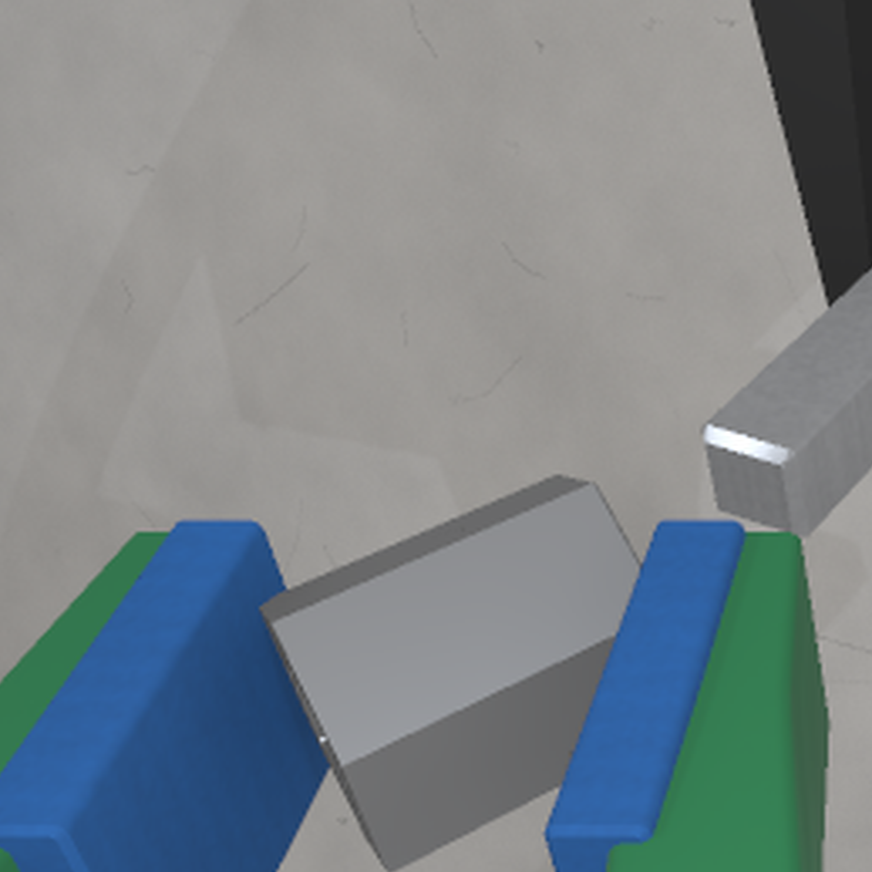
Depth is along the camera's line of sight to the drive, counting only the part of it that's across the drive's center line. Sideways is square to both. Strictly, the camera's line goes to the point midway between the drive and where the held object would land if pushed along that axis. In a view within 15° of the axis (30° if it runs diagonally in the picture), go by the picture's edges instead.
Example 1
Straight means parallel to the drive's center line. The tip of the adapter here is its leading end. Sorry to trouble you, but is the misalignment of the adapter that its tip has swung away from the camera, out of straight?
No
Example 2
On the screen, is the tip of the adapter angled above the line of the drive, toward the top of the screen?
No
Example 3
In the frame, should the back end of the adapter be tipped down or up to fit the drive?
down
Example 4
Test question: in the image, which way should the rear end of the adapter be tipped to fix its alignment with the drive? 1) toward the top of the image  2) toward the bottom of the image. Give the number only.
2
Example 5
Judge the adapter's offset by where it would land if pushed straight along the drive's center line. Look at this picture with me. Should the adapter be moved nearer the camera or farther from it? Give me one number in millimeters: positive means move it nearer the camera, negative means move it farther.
+1.1 mm
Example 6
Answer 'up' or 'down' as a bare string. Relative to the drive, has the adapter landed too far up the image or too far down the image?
up
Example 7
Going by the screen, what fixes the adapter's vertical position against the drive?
Bring it lower
